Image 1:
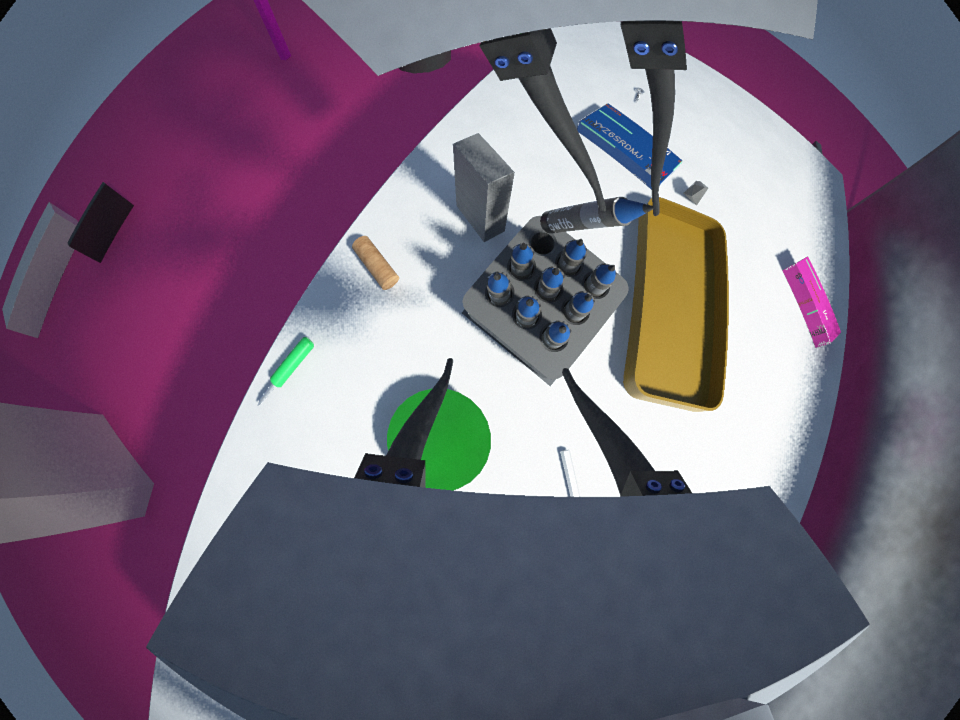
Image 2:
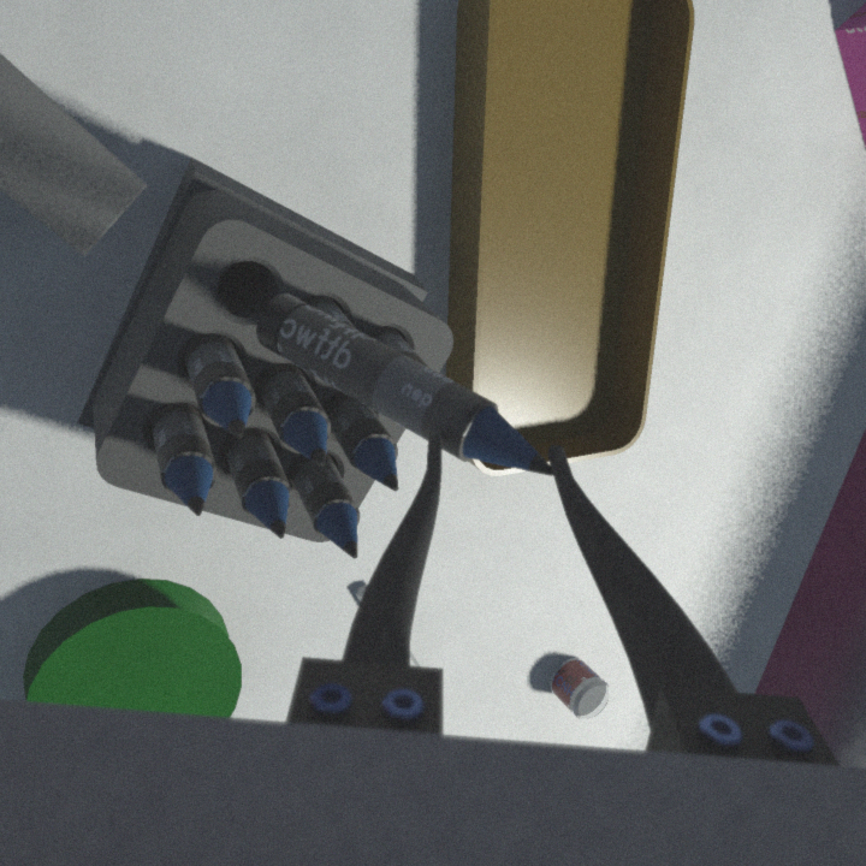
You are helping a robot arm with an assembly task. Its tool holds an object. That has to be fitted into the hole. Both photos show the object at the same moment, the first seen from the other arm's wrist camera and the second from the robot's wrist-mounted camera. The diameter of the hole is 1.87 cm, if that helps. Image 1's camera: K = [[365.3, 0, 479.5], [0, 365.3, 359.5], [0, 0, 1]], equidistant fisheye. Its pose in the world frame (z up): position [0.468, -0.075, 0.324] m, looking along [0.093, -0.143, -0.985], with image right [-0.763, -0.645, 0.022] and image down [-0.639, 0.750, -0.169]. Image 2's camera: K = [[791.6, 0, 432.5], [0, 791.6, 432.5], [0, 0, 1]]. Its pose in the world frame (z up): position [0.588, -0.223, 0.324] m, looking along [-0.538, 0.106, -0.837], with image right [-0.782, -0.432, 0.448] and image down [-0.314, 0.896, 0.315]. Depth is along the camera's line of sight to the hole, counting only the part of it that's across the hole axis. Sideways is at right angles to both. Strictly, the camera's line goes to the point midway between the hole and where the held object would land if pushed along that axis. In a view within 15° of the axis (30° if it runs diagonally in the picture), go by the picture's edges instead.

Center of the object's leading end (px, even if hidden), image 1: (549, 222)
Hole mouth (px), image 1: (542, 242)
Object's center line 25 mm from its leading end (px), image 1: (572, 218)
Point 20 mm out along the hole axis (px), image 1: (544, 232)
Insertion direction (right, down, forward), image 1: [0.09, 0.04, 1.00]
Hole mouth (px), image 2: (248, 291)
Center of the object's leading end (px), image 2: (275, 319)
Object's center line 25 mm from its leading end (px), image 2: (342, 356)
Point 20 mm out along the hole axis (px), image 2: (261, 313)
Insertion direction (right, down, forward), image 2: [-0.37, -0.46, 0.81]
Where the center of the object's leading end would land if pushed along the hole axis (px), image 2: (253, 282)
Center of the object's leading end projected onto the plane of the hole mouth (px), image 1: (545, 239)
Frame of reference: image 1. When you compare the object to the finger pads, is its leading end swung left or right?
Left
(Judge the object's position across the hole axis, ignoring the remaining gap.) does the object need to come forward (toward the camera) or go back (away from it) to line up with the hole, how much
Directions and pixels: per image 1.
forward, 2.9 mm
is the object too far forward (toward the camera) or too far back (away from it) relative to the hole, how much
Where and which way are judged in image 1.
too far back, 2.9 mm
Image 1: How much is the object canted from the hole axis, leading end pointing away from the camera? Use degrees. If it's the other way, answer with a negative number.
8
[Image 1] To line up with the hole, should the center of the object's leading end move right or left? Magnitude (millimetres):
Left, 1.3 mm
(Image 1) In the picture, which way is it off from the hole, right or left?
right
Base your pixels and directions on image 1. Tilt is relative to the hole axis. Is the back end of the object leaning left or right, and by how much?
Right, 33°
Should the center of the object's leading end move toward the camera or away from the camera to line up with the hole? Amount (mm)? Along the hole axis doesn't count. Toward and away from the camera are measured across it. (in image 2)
Away, 1.9 mm
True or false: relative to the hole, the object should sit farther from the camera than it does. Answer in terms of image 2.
True
